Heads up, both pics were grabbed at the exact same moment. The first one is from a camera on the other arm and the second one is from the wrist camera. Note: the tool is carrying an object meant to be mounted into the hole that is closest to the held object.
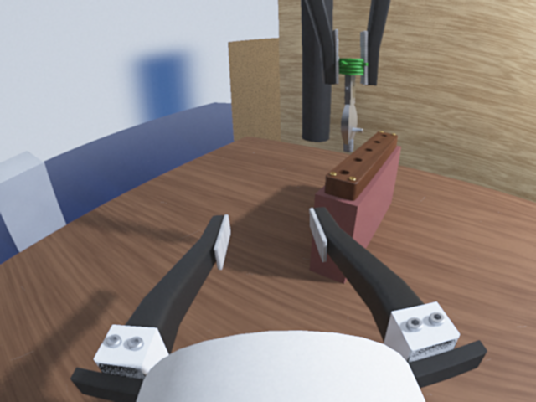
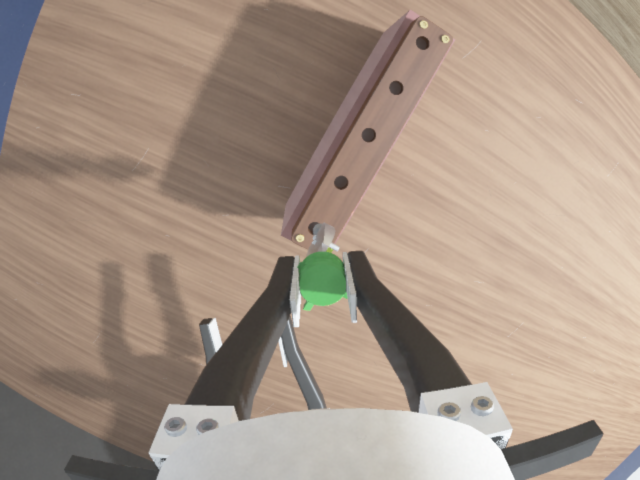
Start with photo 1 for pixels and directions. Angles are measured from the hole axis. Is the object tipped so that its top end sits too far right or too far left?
left

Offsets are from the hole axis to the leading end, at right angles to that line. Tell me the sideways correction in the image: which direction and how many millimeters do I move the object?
Left, 2 mm

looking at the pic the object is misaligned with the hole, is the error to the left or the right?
to the right

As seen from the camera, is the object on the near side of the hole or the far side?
far
